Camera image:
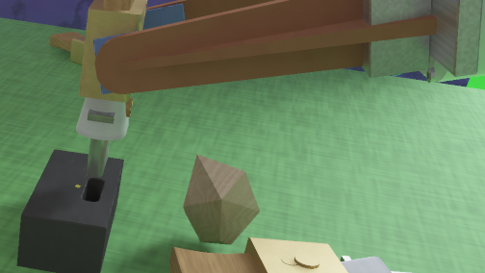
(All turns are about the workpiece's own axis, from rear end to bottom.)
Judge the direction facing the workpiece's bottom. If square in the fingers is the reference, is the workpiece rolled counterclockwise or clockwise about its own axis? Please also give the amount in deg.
0.0°

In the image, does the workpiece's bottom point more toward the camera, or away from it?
Away
